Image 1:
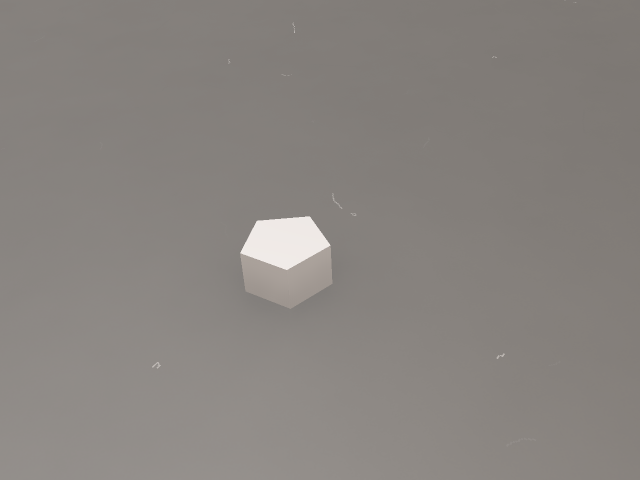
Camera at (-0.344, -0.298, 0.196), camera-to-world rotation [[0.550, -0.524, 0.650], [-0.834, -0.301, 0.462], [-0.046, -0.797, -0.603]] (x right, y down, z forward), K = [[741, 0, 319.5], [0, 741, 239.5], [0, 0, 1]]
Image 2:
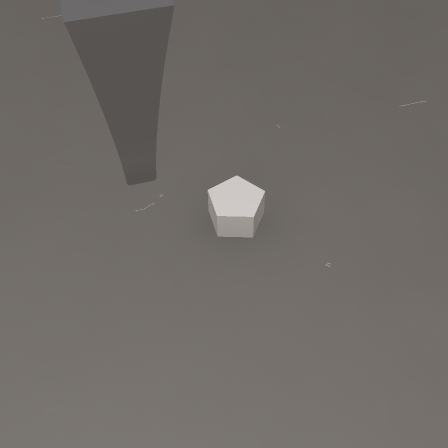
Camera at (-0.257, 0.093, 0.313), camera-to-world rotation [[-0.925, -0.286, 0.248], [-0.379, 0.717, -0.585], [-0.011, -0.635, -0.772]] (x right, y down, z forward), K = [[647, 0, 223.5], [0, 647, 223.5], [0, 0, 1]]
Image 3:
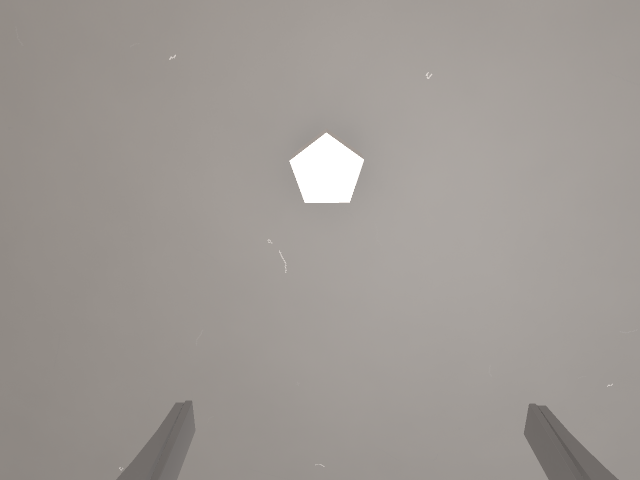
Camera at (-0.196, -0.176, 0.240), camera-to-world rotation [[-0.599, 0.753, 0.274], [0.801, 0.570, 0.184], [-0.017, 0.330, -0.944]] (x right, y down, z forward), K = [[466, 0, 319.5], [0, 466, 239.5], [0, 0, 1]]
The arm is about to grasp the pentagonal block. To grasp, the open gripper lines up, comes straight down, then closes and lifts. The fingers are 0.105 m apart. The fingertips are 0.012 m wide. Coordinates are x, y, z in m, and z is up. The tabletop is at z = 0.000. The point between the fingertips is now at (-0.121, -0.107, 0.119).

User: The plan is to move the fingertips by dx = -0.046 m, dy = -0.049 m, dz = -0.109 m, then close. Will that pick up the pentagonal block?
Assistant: Yes.

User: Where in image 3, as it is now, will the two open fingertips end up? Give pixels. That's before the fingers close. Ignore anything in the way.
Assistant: (219, 153) and (432, 153)

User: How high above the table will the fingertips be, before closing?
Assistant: 0.009 m

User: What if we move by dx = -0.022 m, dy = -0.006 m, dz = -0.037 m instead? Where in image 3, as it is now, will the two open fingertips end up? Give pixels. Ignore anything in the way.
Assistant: (237, 303) and (516, 304)

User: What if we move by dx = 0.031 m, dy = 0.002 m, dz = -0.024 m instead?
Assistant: (174, 427) and (447, 430)
